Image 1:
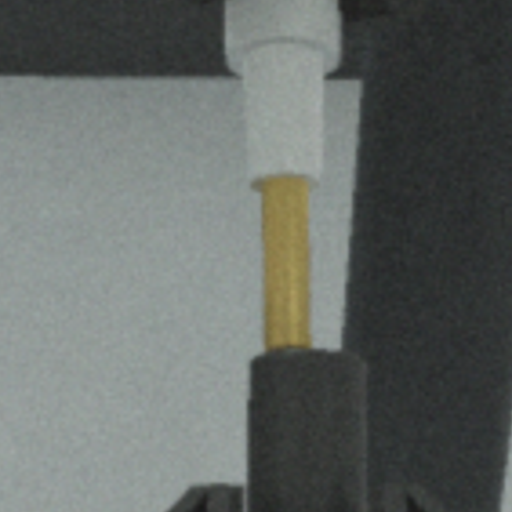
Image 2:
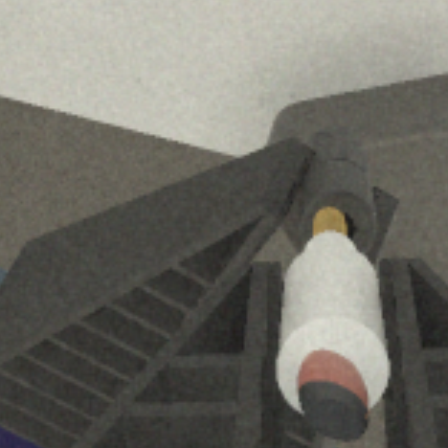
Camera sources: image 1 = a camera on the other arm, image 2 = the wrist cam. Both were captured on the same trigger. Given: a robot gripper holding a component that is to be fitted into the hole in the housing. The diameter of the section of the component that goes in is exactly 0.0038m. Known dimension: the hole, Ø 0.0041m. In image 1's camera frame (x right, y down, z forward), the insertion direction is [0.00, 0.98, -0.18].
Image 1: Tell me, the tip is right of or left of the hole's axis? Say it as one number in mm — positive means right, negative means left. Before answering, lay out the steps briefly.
Tip at (287, 351), hole at (306, 359)
Gap along the axis ≈ 0.8 mm
Pushed straight in, it lands at (287, 360)
Its miss has a component of 19.0 px left
Scale that way ≈ 12.47 px/mm
Offset = 19.0 / 12.47 = 1.5 mm
=> -1.5
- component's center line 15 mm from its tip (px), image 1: (284, 173)
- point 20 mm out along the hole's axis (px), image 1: (306, 121)
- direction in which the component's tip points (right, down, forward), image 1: [0.02, 0.98, -0.21]
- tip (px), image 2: (329, 222)
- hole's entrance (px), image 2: (338, 229)
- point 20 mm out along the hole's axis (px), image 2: (341, 286)
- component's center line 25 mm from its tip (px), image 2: (330, 288)
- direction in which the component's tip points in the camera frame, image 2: [-0.02, -0.26, 0.97]
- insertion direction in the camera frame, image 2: [-0.02, -0.29, 0.96]
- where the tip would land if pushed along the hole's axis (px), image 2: (329, 220)
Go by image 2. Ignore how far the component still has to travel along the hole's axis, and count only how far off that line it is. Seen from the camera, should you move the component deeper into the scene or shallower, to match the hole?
Deeper
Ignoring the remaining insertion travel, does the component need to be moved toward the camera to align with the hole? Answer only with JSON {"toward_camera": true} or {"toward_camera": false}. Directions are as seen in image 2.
{"toward_camera": false}
